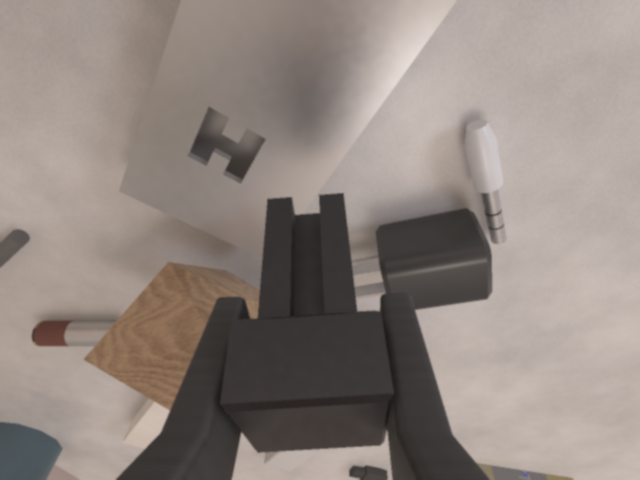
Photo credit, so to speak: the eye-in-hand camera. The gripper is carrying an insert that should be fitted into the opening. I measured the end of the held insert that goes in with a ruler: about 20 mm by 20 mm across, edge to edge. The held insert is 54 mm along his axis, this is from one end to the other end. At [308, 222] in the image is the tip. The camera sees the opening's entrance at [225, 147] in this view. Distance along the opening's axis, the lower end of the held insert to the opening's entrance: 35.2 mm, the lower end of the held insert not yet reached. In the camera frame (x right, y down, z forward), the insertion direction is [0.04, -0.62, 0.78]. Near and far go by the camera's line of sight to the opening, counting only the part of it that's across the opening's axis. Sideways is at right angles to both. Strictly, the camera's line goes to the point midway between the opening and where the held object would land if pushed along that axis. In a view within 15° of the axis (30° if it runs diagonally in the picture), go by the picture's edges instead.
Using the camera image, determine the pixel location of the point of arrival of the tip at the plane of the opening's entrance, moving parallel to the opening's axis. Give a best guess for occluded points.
[315, 163]
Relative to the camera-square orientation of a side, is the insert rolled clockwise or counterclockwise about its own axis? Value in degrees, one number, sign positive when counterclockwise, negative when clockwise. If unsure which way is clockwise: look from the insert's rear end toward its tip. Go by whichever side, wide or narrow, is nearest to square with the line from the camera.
+4.4
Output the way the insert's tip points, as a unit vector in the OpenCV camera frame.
[-0.04, -0.74, 0.67]
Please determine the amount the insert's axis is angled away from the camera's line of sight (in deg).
45.5 deg
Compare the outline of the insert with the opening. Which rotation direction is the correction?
Clockwise
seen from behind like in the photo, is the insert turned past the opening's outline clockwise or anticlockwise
anticlockwise
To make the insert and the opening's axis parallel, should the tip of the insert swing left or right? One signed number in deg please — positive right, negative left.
+7.5
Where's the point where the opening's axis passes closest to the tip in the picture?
[195, 203]
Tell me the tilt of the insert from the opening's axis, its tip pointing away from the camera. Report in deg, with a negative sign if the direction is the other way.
-7.5
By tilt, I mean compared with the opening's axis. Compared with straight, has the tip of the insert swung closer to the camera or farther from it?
closer
